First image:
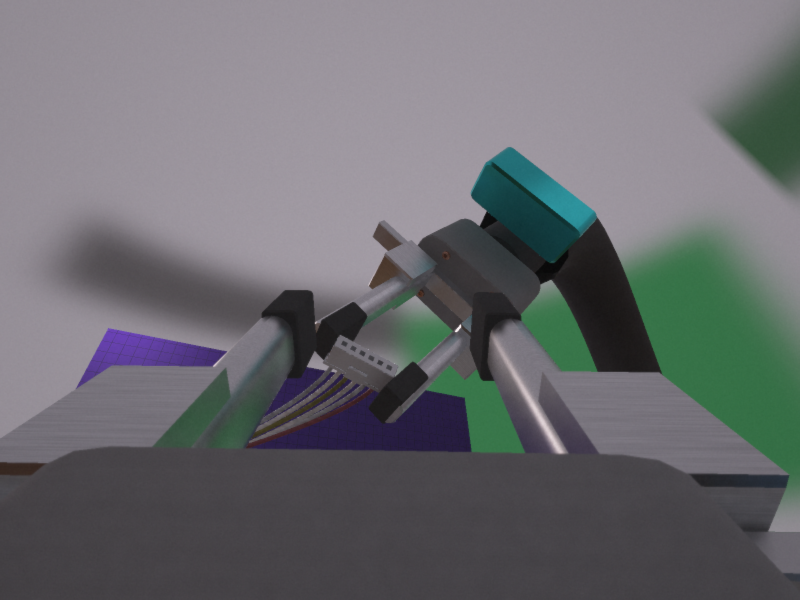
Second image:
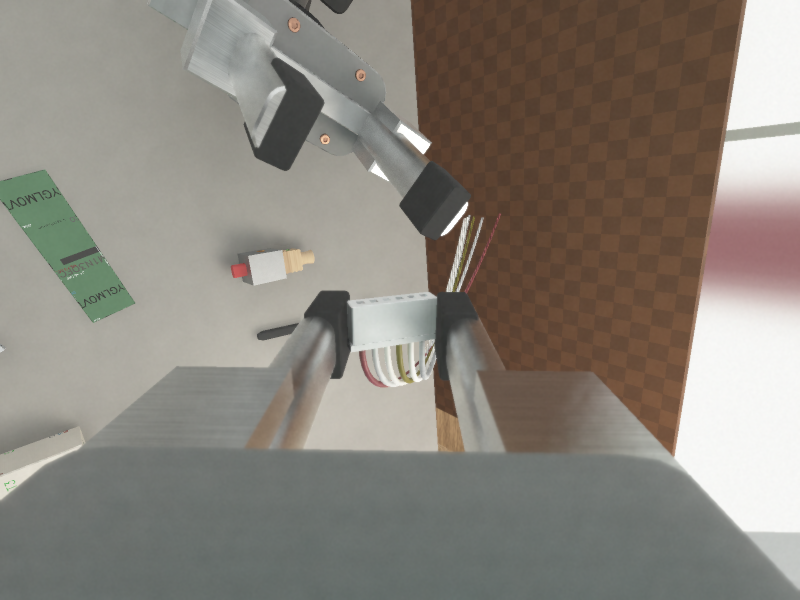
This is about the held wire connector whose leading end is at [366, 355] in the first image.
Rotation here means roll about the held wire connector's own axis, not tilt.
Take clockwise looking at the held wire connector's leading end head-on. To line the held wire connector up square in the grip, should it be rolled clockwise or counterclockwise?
Clockwise

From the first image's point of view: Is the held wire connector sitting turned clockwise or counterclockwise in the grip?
Counterclockwise
